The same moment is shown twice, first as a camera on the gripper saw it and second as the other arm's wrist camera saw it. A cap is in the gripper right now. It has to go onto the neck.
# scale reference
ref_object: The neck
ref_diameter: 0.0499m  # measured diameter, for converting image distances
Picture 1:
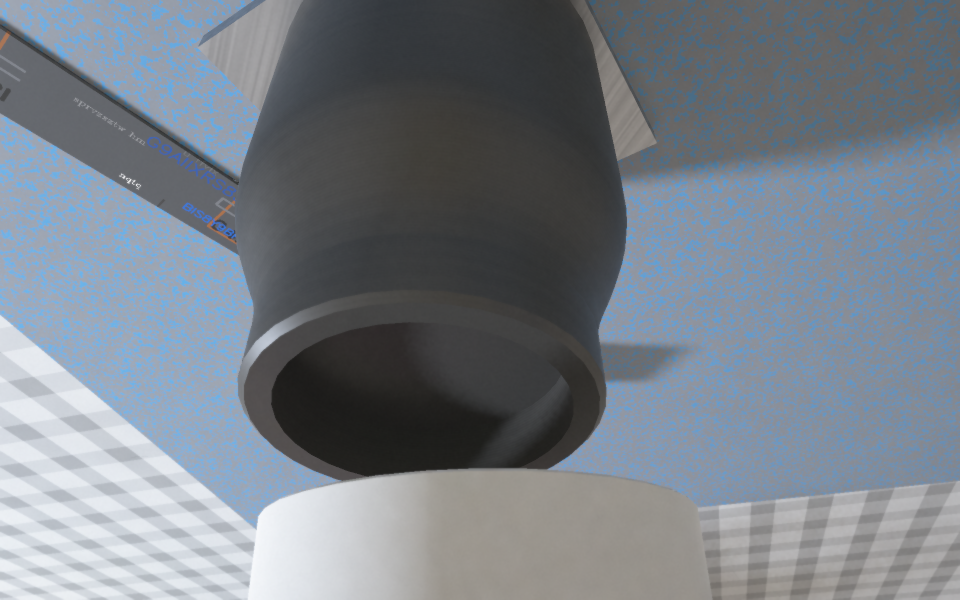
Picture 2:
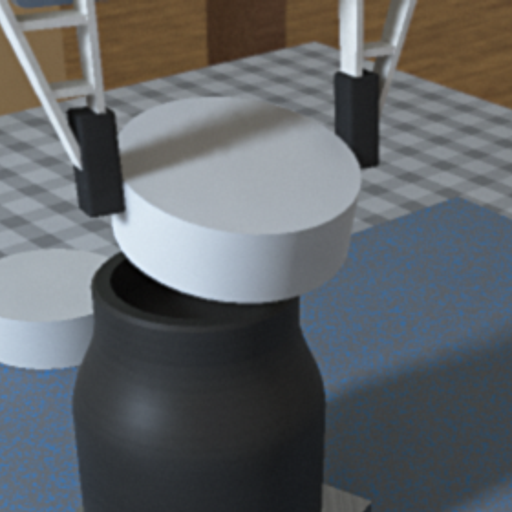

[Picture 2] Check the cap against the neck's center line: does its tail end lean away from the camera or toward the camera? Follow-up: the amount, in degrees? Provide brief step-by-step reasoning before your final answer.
If it were straight, the cap would be seen about 65° from end-on
It's seen about 55° from end-on
Its tail end leans 65 - 55 = 10° toward the camera, so its leading end points away from the camera
=> toward, 10 degrees

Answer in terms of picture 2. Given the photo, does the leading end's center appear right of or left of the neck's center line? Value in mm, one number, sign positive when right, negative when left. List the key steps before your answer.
Leading end at (232, 228), neck at (196, 277)
Gap along the axis ≈ 13.4 mm
Pushed straight on, it lands at (233, 280)
Its miss has a component of 36.8 px right
Scale that way ≈ 4.19 px/mm
Offset = 36.8 / 4.19 = 8.8 mm
=> +8.8

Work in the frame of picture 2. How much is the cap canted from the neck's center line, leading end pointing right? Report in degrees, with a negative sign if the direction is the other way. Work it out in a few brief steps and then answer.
Leading end at (232, 228)
10 mm back along its center line: (236, 192)
If it were straight, that would be at (231, 188)
The difference has a component of 4.3 px right
At about 4.4 px/mm, that's 4.3 / 4.4 = 1.0 mm
Its tail end leans asin(1.0 / 10) = 6° that way, so its leading end points left
=> -6

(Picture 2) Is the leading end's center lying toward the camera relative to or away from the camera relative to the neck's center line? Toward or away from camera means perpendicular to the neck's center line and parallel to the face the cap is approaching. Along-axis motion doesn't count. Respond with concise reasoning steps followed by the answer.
Picture 2: leading end at (232, 228), neck at (196, 277)
Picture 1: leading end at (479, 524), neck at (424, 416)
Let g be the gap along the axis, d the offset away from picture 2's camera, and s the offset to the right in picture 2
s ≈ 8.8 mm
In picture 2 it looks 11.2 mm out along the axis: 0.89 g + 0.45 d - 0.01 s = 11.2
In picture 1 it looks 13.6 mm out along the axis: 0.85 g - 0.49 d + 0.17 s = 13.6
Solving: g = 13.4 mm, d = -1.4 mm
=> toward
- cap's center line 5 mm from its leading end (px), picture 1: (479, 565)
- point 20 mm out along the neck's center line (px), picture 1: (416, 562)
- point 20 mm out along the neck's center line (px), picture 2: (193, 199)
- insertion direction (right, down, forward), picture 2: [-0.05, 0.82, 0.57]
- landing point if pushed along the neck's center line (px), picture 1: (478, 433)
